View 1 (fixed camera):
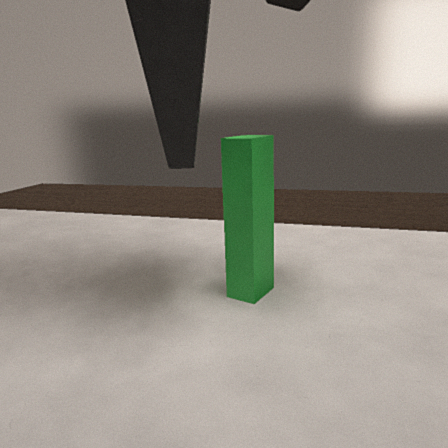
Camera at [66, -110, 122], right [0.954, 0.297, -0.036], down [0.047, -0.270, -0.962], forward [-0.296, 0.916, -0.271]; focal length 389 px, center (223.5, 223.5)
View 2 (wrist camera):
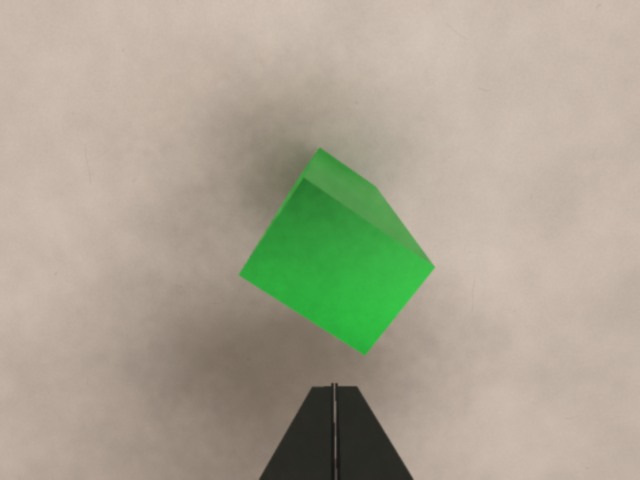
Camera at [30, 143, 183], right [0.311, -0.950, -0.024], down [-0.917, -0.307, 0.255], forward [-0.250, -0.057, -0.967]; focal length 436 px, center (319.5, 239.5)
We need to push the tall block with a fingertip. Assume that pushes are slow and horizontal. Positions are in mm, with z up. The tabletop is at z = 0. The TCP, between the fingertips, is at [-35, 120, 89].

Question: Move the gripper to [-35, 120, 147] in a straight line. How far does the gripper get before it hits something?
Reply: All the way
